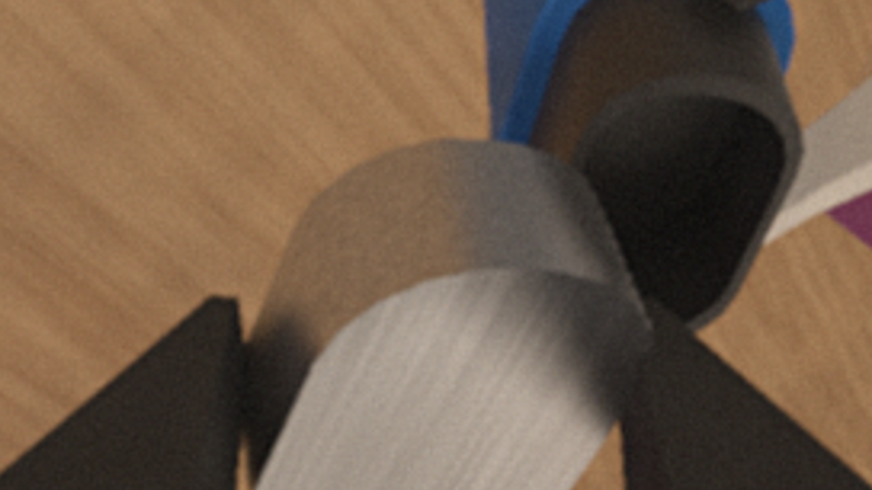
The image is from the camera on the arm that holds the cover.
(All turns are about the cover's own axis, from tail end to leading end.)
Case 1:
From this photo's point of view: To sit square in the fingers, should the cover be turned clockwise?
no
